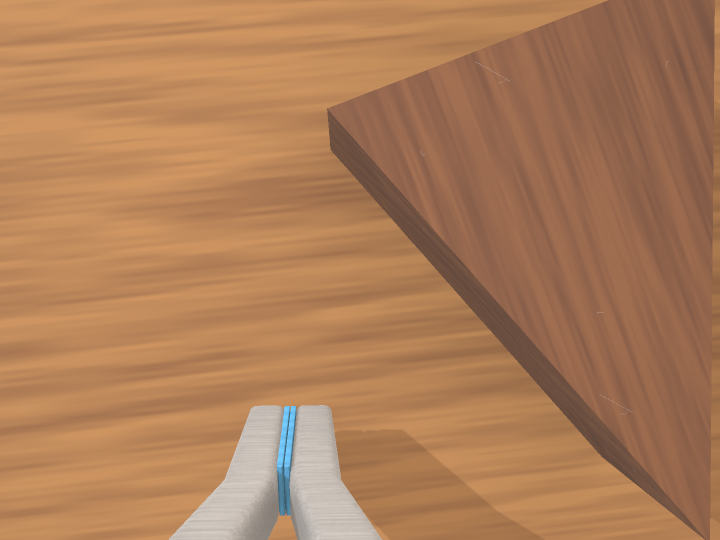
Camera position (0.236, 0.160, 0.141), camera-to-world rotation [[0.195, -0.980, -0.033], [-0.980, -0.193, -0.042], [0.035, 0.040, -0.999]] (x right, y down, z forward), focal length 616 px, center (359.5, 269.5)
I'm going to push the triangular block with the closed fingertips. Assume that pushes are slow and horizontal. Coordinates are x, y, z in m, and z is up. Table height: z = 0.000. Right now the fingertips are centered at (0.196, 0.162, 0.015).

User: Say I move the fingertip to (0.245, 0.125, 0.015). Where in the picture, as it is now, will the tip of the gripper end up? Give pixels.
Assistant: (509, 234)

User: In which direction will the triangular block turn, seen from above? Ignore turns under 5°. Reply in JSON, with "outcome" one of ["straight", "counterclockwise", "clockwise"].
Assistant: {"outcome": "straight"}
